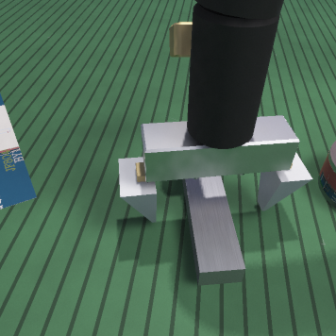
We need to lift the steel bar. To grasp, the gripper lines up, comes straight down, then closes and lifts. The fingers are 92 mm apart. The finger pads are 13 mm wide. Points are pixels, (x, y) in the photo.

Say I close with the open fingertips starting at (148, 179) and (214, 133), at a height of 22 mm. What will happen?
The fingers miss it, and close on air.
